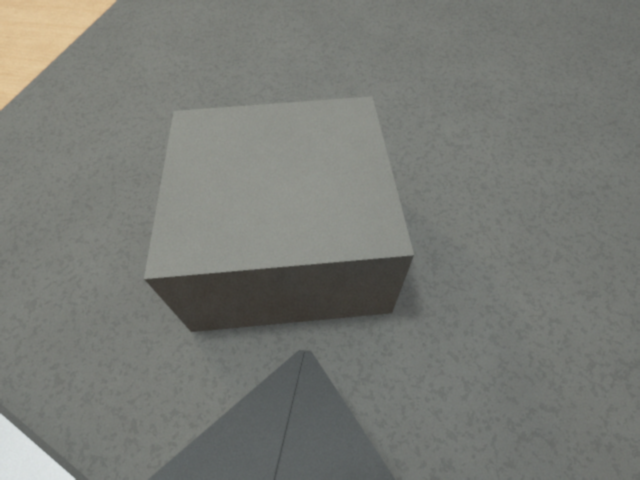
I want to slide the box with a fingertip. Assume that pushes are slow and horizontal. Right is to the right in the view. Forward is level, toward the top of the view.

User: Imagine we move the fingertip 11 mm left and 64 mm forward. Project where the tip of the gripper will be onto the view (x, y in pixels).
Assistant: (286, 226)

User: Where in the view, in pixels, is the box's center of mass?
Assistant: (283, 212)

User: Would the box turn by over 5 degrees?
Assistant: No

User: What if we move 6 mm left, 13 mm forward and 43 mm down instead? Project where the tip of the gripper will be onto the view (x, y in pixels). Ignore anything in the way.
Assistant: (297, 352)

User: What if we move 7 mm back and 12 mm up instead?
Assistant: (302, 363)
